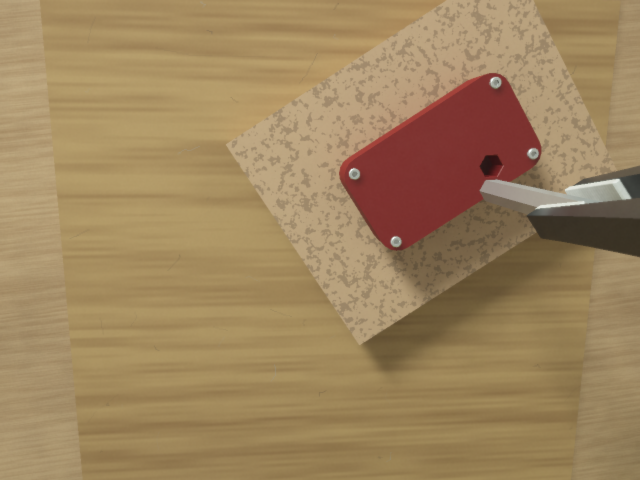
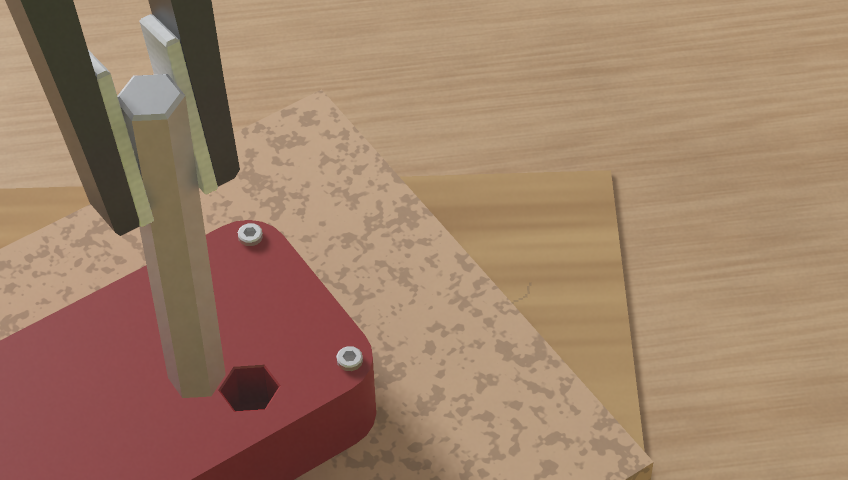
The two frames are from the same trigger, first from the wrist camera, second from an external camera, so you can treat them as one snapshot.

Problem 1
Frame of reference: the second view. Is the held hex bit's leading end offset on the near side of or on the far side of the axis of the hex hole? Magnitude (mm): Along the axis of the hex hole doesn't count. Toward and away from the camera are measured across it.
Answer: 8 mm to the near side
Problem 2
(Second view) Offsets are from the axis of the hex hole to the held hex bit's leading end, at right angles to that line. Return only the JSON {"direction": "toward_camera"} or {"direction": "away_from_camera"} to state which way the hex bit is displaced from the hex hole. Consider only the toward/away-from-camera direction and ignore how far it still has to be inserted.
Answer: {"direction": "toward_camera"}
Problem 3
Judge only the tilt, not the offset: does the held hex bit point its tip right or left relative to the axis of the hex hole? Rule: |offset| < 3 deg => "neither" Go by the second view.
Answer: neither
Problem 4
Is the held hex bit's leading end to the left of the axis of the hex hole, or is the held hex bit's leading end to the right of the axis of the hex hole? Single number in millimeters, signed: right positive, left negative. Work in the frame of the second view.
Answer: -9
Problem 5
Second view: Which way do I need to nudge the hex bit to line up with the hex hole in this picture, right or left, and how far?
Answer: Right, 9 mm
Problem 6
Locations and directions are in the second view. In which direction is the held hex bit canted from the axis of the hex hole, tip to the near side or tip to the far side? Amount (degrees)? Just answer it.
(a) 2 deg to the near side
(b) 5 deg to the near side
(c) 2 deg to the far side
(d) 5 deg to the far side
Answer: c
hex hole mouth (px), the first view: [491, 166]
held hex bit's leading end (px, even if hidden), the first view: [490, 190]
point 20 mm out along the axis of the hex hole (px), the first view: [511, 168]
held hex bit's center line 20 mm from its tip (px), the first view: [513, 196]
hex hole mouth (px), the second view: [249, 388]
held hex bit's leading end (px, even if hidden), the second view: [197, 378]
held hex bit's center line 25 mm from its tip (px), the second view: [183, 294]
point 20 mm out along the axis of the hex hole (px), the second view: [239, 324]
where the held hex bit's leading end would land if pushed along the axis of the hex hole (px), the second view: [207, 431]
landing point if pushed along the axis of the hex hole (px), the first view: [474, 186]
